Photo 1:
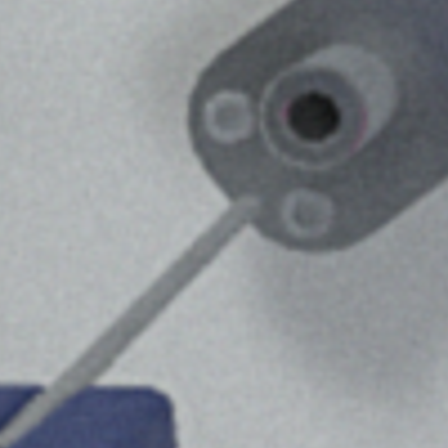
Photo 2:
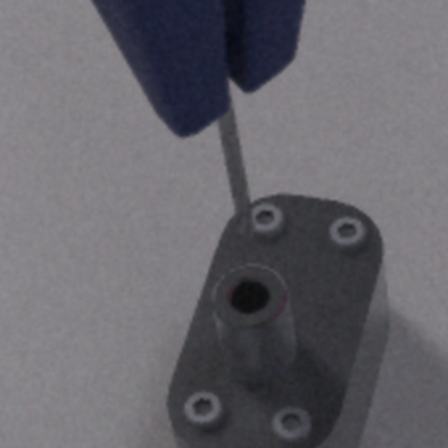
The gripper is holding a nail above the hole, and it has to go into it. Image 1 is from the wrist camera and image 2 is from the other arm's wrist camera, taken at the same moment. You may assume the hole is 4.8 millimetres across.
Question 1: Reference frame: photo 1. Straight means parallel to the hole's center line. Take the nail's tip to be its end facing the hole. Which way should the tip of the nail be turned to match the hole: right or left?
Left

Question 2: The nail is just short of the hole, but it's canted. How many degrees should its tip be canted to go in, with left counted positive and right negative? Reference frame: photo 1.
+5°

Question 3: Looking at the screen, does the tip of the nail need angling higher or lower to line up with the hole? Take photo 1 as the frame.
Lower

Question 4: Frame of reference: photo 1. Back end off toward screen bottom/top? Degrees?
Toward screen bottom, 7°

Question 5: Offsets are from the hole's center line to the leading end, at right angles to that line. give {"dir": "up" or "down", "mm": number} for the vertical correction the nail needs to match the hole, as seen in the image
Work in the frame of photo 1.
{"dir": "up", "mm": 3.4}

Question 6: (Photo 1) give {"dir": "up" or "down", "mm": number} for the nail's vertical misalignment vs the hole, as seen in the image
{"dir": "down", "mm": 3.4}

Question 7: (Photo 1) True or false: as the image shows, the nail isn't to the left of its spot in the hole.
False

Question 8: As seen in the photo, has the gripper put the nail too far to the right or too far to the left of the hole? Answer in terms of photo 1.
It has put it too far to the left.

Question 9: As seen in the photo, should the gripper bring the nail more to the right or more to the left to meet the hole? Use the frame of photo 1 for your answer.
It should bring it more to the right.
